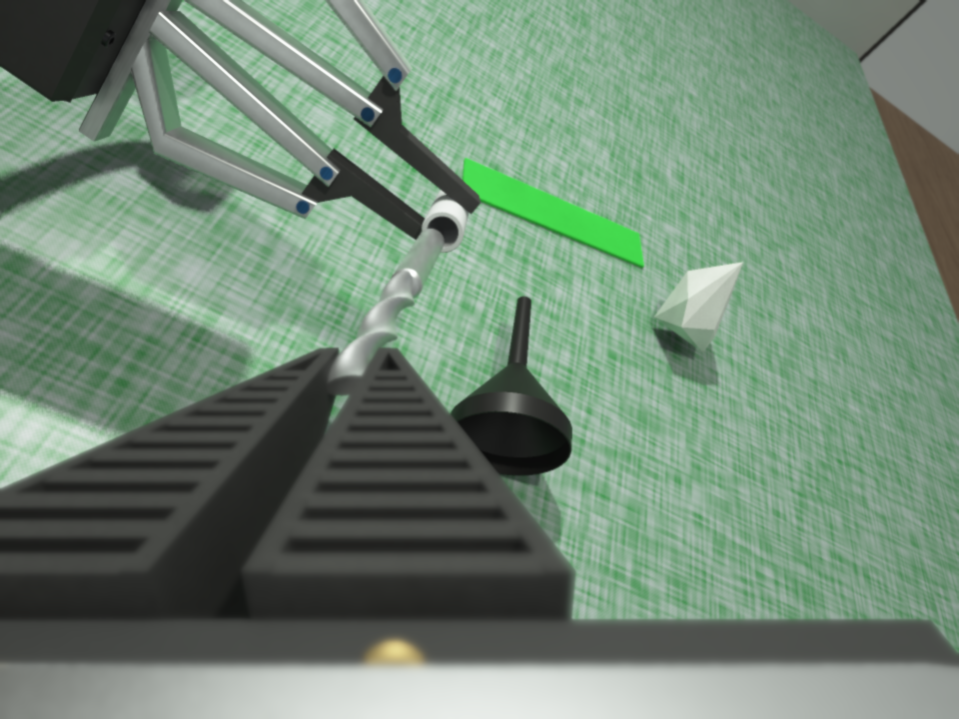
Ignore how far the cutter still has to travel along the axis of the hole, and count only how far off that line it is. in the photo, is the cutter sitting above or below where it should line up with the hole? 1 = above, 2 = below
2
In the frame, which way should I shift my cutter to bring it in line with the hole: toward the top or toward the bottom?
top
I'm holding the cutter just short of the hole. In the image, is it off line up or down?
down
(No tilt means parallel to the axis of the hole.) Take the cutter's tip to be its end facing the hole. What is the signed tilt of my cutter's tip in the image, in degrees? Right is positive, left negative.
3°
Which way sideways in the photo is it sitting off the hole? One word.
left
